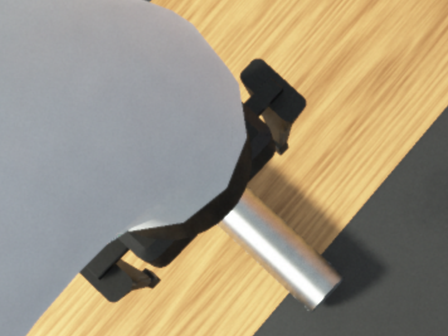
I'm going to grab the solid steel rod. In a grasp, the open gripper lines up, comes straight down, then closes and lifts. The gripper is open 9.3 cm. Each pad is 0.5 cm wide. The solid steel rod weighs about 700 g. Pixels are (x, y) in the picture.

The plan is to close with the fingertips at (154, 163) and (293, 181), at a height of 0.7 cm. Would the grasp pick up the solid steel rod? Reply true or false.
false
